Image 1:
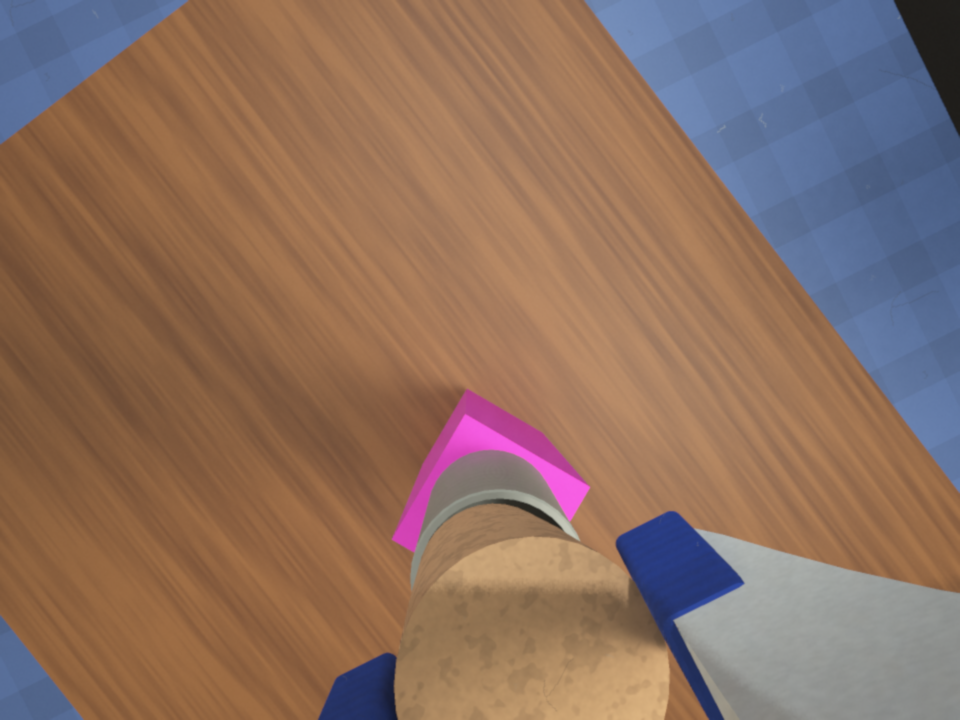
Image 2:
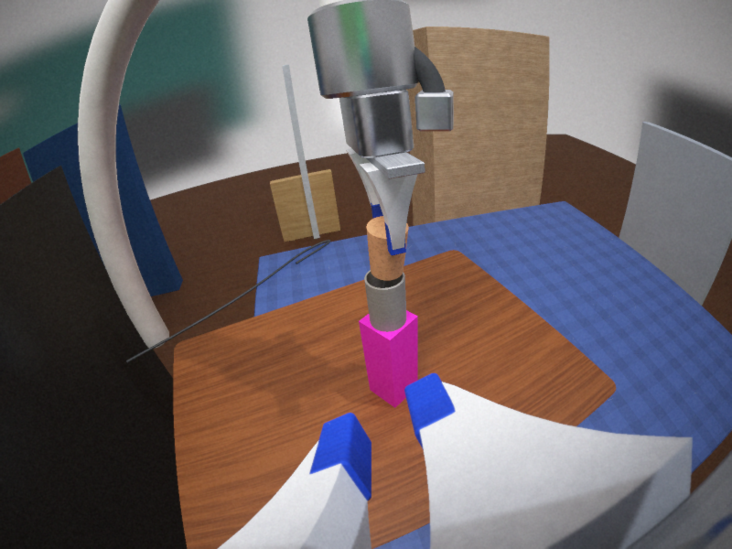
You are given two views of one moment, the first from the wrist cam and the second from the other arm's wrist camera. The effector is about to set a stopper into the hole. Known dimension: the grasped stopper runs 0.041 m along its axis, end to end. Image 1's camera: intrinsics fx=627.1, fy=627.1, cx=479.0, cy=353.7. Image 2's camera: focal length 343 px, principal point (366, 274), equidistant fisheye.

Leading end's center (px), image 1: (493, 580)
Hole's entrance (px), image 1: (499, 579)
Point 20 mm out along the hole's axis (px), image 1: (505, 626)
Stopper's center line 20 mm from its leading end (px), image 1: (508, 617)
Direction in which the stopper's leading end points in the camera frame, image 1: [-0.09, 0.09, 0.99]
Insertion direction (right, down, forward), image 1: [-0.02, -0.01, 1.00]
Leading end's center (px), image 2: (386, 269)
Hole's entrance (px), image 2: (384, 276)
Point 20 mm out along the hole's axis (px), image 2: (382, 256)
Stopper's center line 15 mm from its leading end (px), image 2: (387, 254)
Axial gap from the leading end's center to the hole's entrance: 6 mm
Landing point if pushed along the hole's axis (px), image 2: (387, 275)
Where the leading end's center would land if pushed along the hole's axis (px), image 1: (491, 568)

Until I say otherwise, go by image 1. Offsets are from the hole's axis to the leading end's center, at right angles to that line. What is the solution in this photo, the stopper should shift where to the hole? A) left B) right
B

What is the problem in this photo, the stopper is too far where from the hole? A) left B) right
A

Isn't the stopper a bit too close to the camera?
Yes

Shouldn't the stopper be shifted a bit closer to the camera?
No

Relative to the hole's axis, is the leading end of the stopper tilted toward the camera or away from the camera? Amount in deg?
5.2° away

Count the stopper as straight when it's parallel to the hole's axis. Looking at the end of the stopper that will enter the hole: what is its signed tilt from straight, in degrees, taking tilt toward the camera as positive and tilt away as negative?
-5.2°

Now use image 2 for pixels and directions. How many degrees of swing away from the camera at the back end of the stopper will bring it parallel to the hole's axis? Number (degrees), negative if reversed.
+5.7

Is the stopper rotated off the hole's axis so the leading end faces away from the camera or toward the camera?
Away
